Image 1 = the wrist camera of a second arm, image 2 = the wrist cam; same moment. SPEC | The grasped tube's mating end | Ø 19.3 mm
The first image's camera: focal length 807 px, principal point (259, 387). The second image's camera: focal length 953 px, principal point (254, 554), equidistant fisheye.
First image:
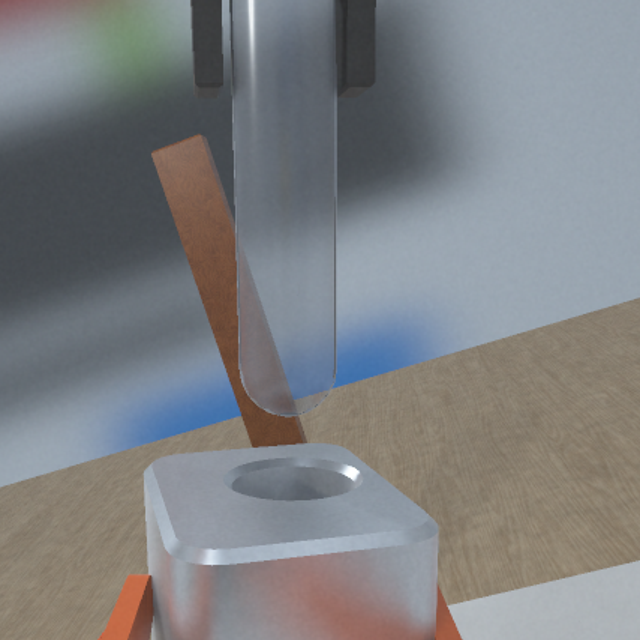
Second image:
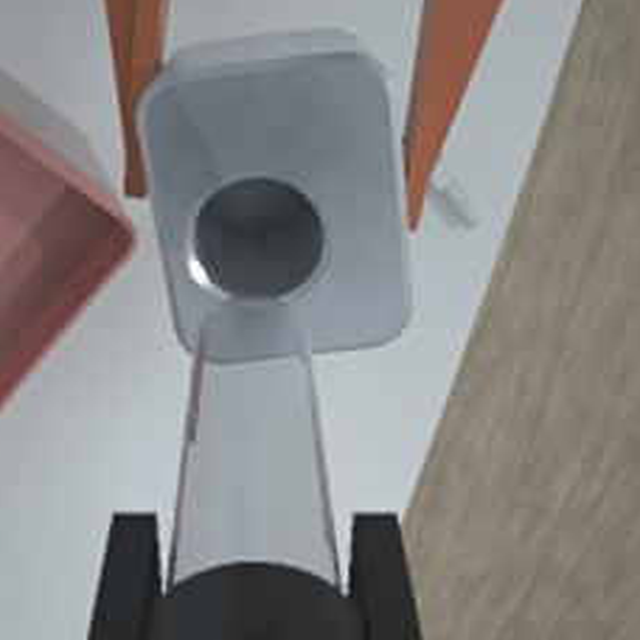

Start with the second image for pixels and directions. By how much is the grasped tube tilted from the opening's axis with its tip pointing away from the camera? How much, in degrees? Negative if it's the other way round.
0
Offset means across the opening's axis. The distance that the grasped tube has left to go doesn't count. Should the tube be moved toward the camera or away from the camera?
toward the camera
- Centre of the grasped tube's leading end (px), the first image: (288, 414)
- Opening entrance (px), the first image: (293, 477)
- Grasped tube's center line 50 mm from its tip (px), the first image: (284, 155)
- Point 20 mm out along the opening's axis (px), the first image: (291, 372)
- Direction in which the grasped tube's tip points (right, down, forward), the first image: [0.02, 0.98, 0.20]
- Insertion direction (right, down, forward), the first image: [0.02, 0.98, 0.20]
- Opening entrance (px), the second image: (258, 242)
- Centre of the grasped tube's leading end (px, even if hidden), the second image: (252, 329)
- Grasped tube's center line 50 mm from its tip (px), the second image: (253, 485)
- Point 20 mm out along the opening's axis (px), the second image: (258, 282)
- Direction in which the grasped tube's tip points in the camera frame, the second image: [0.00, -0.60, 0.80]
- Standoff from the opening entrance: 9.0 mm
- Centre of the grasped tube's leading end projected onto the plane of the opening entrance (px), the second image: (252, 309)
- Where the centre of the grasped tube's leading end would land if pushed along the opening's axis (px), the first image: (289, 457)
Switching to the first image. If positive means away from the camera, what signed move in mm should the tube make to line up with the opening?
-12.9 mm
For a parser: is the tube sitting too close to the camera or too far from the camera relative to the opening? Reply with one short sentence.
It is too far from the camera.
